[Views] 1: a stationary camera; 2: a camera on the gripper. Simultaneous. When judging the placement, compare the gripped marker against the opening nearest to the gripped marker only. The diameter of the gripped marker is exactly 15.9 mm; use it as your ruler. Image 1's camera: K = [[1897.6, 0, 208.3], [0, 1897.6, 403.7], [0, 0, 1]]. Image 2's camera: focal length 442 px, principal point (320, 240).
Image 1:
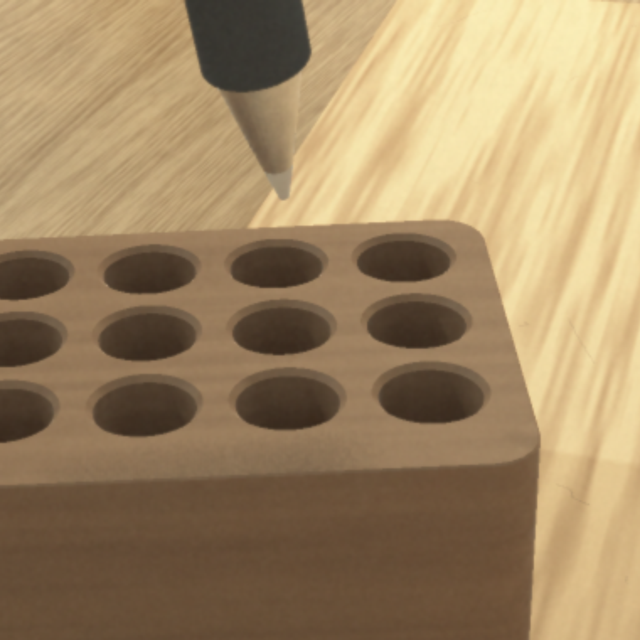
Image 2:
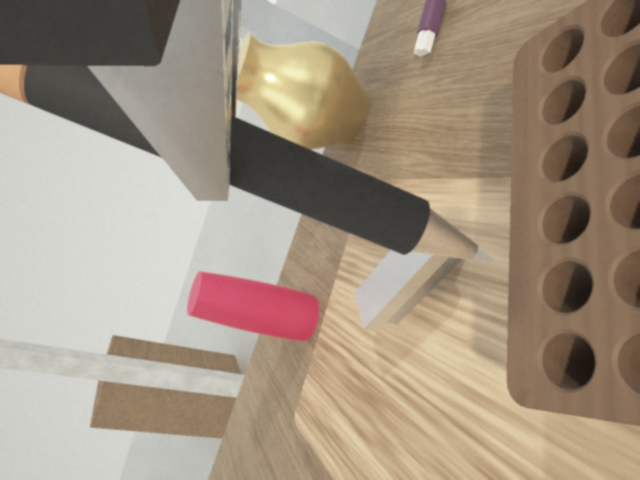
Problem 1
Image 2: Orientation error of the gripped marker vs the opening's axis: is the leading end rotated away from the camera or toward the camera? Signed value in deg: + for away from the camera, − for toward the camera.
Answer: -14
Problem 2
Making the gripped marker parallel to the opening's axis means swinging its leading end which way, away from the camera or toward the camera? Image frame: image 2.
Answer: Away
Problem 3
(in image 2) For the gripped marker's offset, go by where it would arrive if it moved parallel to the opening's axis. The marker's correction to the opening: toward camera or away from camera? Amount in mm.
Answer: Away from camera, 2.0 mm.
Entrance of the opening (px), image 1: (287, 398)
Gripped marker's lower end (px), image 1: (284, 197)
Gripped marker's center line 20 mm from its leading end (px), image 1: (261, 86)
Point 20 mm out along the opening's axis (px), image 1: (284, 287)
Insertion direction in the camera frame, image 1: [0.05, 0.84, 0.53]
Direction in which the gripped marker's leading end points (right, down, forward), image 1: [0.19, 0.71, 0.68]
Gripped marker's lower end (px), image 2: (491, 259)
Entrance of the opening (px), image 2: (564, 286)
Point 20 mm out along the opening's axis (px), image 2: (520, 271)
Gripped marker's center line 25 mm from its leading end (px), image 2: (412, 226)
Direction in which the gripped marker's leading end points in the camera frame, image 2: [0.91, 0.36, 0.19]
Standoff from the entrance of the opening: 34.3 mm
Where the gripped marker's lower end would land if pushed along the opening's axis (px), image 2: (569, 286)
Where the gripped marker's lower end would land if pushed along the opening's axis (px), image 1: (289, 391)
